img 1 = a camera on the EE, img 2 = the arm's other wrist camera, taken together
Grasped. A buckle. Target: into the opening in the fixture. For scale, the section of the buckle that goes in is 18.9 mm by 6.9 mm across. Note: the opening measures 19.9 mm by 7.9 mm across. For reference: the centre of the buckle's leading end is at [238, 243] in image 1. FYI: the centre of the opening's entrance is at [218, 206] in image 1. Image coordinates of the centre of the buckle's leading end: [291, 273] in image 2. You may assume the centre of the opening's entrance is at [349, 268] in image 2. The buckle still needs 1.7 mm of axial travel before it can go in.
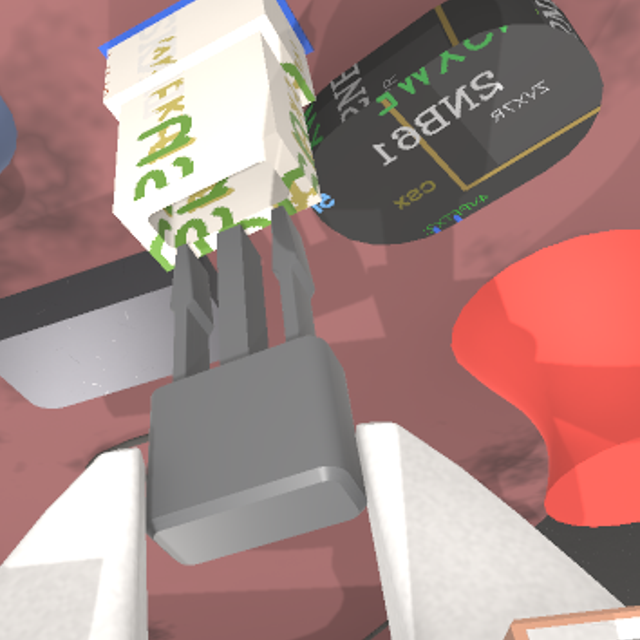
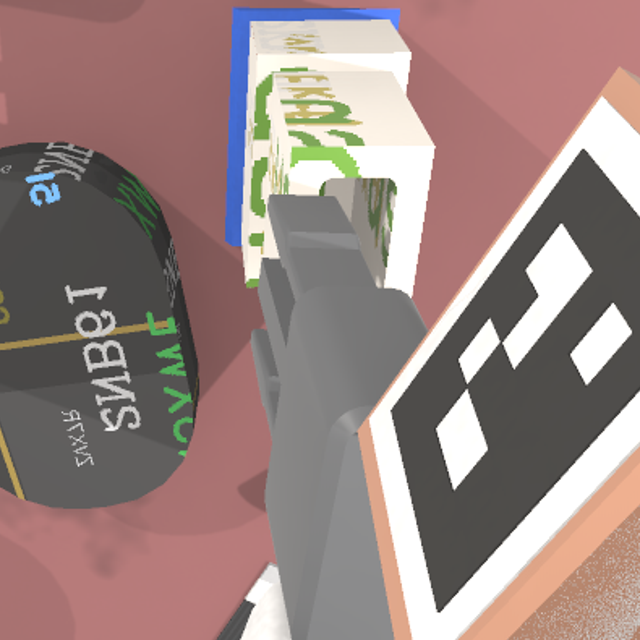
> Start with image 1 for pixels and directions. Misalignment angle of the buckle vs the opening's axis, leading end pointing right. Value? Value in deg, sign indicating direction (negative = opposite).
1
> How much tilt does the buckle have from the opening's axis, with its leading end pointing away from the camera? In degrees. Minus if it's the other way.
3
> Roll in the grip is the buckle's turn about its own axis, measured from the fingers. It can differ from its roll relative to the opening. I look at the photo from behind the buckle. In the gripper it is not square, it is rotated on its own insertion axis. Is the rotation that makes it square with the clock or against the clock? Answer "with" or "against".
with
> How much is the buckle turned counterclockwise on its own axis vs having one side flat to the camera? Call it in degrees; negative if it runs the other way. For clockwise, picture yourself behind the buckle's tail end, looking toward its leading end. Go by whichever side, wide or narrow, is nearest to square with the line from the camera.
23
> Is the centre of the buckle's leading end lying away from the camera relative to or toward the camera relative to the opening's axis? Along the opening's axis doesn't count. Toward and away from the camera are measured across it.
Away
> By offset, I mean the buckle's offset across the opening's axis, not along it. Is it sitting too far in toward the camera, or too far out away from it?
Too far out away from it
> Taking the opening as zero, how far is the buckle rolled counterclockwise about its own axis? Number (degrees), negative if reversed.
-4
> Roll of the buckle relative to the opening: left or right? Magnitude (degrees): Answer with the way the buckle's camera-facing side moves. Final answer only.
Right, 4 deg
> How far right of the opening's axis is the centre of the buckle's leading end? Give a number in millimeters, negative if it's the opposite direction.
2.5
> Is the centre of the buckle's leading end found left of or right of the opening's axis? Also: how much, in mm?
Right, 2.5 mm
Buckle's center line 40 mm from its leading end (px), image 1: [252, 481]
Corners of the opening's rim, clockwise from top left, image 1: [143, 217], [266, 157], [293, 195], [173, 251]
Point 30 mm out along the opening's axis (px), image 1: [230, 375]
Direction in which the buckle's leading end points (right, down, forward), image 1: [-0.05, -0.66, 0.75]
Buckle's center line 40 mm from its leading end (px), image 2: [365, 506]
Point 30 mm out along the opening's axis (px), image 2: [394, 422]
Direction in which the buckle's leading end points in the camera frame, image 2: [-0.02, -0.60, 0.80]
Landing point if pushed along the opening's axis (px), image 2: [290, 266]
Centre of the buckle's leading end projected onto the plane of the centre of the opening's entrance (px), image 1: [238, 235]
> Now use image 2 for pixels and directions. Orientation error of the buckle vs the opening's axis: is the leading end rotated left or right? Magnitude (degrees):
Left, 3 deg
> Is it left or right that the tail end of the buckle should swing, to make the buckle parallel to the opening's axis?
Left
